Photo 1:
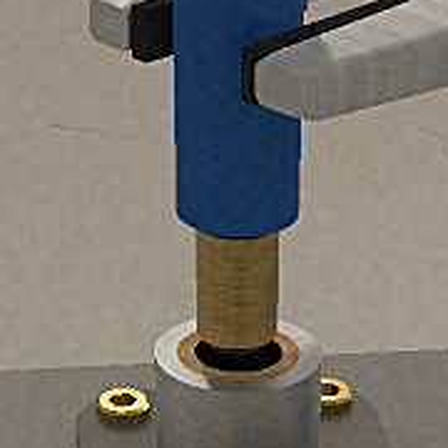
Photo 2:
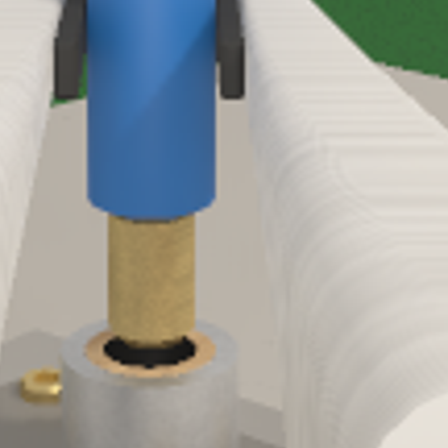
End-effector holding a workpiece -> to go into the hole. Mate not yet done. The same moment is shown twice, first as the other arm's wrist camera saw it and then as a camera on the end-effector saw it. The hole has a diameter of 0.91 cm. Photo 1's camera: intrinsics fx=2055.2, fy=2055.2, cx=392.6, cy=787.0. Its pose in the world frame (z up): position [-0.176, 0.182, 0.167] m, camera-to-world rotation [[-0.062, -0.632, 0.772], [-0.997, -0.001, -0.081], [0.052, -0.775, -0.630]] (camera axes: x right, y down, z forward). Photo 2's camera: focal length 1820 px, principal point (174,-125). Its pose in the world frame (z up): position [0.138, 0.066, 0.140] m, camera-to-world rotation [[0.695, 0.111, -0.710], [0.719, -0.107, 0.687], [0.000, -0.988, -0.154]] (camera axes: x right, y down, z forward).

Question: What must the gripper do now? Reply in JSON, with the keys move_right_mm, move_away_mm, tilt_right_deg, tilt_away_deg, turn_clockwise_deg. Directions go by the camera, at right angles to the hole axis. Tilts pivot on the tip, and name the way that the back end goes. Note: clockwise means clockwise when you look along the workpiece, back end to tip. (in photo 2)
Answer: {"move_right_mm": -0.1, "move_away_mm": -0.1, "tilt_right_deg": 0, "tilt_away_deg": 0, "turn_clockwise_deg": 0}
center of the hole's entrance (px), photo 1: (238,352)
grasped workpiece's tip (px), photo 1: (237,341)
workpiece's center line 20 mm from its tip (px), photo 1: (237,151)
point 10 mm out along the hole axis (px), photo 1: (239,261)
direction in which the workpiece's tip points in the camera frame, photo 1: [-0.05, 0.78, 0.63]
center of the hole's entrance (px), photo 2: (150,349)
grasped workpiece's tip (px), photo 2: (151,336)
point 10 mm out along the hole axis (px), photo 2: (150,249)
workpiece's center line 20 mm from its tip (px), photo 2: (151,135)
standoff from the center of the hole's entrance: 1.2 mm
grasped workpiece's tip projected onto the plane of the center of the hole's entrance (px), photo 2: (151,348)
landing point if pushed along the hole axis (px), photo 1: (237,351)
